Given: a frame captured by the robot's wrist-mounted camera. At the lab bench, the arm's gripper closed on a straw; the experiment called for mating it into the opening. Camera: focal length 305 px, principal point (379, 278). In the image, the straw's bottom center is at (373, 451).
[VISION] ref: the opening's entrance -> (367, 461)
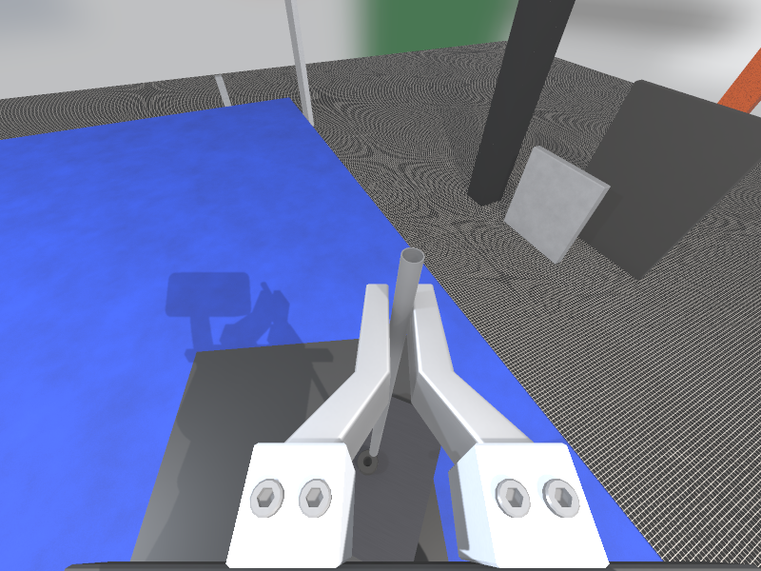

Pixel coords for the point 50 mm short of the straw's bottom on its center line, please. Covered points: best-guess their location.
(378, 425)
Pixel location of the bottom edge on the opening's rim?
(367, 466)
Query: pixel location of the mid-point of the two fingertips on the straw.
(397, 306)
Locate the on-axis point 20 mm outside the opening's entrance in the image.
(367, 455)
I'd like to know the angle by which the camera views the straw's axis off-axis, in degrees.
14 degrees
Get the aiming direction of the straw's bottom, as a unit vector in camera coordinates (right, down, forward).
[-0.07, 0.68, 0.73]
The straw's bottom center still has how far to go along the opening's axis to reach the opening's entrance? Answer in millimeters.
Hard to tell when looking along the axis: about 15 to 41 mm. A side view would settle it.
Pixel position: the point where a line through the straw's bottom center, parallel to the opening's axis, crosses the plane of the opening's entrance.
(373, 461)
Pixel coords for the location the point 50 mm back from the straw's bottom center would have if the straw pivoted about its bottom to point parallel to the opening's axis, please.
(373, 429)
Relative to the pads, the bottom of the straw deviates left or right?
Left
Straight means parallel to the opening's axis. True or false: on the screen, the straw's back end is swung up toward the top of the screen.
True
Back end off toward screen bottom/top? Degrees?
Toward screen top, 2°
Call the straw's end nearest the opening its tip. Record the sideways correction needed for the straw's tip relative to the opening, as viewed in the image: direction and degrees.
Right, 3°
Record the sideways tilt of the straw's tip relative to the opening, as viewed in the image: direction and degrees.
Left, 3°
